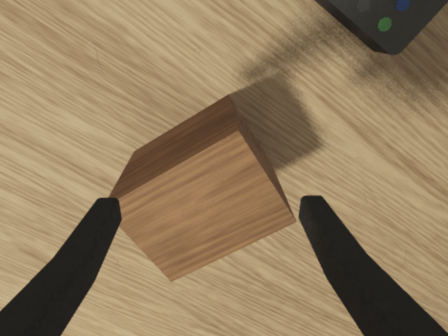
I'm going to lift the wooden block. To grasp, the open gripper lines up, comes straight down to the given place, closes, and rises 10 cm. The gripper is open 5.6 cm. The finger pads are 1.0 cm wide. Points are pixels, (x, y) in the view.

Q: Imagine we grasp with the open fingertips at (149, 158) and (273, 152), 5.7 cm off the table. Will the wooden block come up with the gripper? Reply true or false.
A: false
